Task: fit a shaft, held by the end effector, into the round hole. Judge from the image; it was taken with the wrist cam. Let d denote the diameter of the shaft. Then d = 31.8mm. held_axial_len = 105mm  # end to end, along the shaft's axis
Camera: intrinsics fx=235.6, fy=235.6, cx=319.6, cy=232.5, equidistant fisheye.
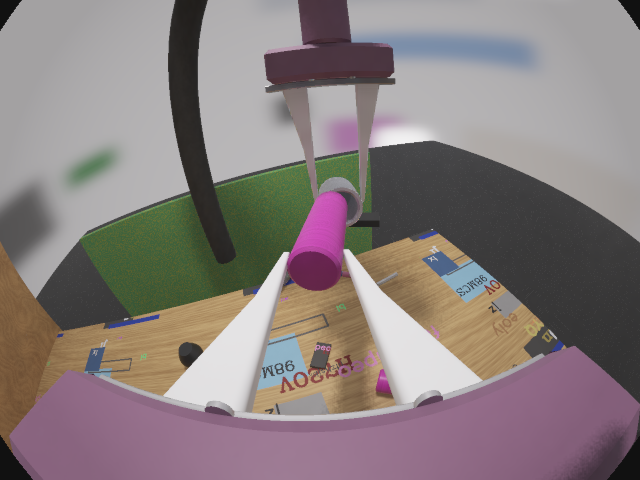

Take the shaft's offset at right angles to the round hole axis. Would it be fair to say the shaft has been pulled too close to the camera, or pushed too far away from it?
pulled
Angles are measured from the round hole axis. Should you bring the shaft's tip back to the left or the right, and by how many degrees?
The left, 10°
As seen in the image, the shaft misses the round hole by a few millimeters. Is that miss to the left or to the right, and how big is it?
To the left, 9.4 mm
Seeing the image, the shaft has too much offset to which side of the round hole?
The left
